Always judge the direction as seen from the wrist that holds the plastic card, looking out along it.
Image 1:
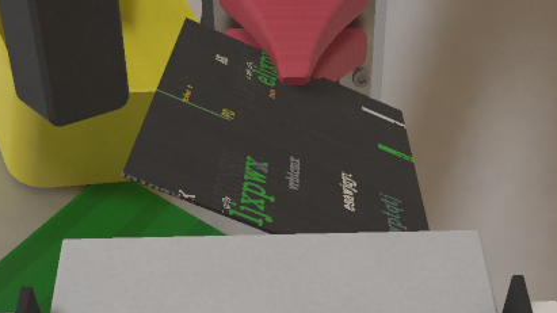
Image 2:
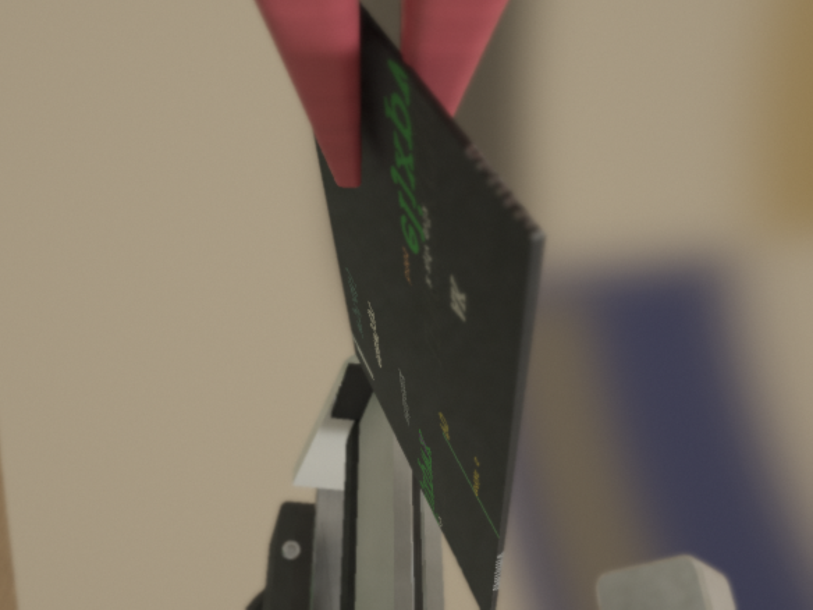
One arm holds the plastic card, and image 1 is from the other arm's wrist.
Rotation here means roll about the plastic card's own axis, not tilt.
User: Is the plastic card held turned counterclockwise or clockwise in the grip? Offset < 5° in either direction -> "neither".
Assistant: counterclockwise

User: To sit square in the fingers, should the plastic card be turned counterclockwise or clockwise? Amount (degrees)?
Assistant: clockwise, 23°
